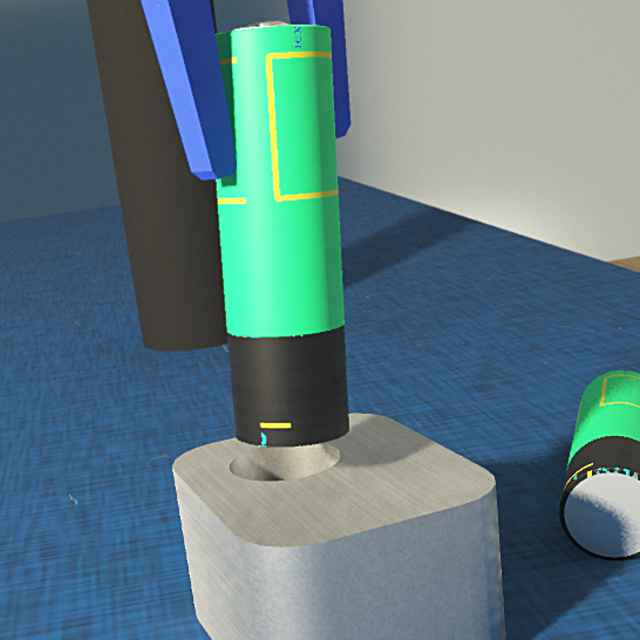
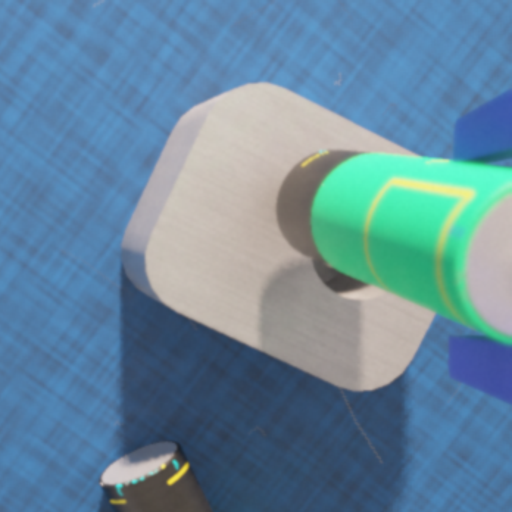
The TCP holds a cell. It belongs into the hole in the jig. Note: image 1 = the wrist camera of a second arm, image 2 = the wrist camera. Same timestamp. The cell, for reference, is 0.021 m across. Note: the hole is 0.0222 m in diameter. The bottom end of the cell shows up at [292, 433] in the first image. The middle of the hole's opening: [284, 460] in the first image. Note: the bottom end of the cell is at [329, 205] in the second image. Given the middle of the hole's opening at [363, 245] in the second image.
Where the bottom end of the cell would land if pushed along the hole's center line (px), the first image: [298, 483]

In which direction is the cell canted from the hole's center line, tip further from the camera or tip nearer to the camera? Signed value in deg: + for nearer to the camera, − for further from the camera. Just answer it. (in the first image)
+4.1

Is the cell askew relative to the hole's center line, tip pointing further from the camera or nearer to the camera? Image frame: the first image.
Nearer

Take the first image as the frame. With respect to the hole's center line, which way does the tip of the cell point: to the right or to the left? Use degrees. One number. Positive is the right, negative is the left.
-3.5

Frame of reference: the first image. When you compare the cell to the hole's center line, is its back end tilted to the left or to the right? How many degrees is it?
Right, 3.5°
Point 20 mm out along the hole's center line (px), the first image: [272, 363]

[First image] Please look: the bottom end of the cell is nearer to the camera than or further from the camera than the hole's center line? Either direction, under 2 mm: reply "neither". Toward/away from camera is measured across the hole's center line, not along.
Nearer
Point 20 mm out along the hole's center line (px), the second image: [407, 249]
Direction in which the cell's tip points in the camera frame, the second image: [-0.07, -0.25, 0.97]
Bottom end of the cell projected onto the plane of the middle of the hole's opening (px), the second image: [311, 205]
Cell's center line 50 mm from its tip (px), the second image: [459, 239]
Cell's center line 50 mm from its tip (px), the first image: [275, 153]

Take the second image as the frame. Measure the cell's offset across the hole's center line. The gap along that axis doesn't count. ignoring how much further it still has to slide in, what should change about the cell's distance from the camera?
make it farther

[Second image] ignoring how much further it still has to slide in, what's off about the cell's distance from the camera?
it's too close
